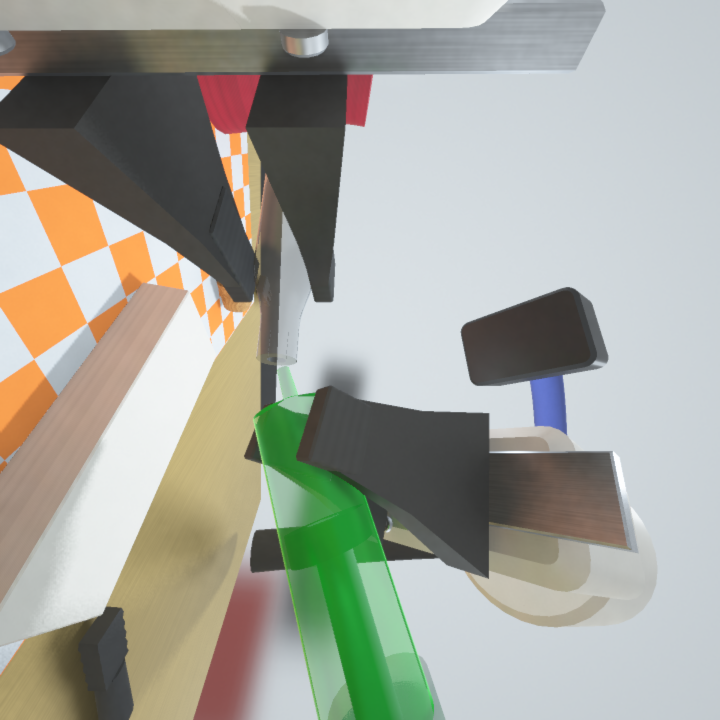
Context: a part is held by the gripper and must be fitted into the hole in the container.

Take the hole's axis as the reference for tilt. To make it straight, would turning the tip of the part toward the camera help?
Yes
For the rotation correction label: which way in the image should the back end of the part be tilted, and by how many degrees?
Left, 17.8°
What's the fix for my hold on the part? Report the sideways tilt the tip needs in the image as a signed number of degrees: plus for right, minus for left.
17.8°
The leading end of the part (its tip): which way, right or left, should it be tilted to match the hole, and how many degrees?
Right, 17.8°
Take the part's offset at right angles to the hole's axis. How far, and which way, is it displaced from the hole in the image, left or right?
1.8 mm right
